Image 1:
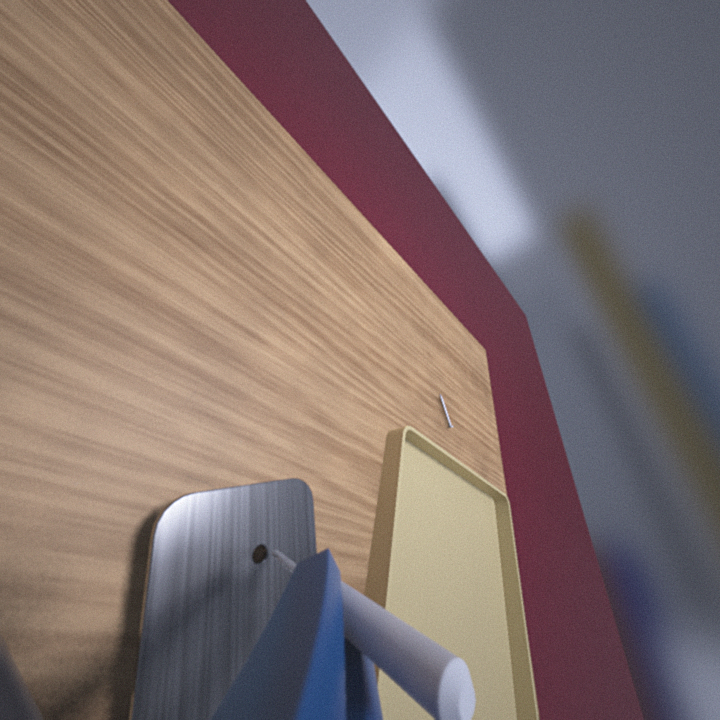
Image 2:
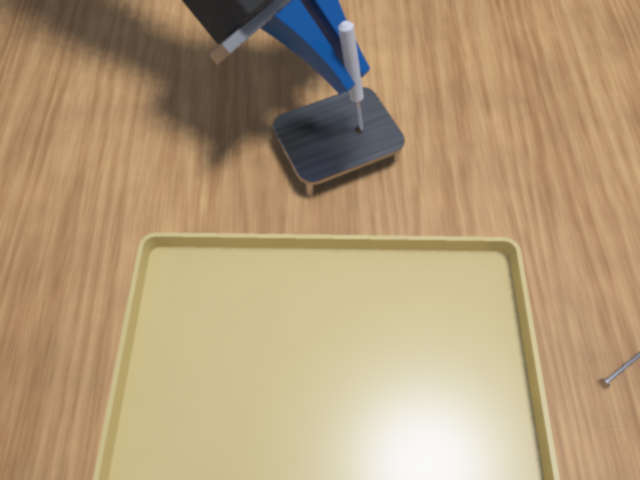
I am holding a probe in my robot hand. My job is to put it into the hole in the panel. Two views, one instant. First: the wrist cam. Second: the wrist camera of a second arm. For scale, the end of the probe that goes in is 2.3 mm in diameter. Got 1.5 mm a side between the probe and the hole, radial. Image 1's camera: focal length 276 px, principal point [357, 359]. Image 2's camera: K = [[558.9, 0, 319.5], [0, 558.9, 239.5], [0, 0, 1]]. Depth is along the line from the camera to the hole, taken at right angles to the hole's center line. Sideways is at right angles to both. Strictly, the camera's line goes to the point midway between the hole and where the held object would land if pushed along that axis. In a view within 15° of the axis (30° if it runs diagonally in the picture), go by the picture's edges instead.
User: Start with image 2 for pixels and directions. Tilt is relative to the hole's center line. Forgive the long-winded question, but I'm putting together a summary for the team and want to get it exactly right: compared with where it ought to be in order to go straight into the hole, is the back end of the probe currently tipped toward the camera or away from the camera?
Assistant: Away
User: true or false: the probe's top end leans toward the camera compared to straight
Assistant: false
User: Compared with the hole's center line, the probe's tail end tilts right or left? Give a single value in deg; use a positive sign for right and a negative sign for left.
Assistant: -9.7
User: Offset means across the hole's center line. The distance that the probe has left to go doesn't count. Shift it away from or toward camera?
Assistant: Away
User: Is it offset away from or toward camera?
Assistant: Toward
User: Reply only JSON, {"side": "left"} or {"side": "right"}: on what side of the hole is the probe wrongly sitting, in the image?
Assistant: {"side": "right"}
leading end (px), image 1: [272, 551]
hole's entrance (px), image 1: [260, 554]
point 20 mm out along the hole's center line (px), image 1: [291, 561]
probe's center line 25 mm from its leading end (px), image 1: [303, 575]
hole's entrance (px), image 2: [359, 129]
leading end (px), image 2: [362, 131]
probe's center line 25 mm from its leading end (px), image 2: [357, 100]
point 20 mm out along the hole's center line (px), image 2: [360, 107]
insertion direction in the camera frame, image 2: [0.01, 0.47, 0.88]
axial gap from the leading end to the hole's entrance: 2.0 mm
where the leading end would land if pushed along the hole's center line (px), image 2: [361, 133]
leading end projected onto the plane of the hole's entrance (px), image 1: [269, 550]
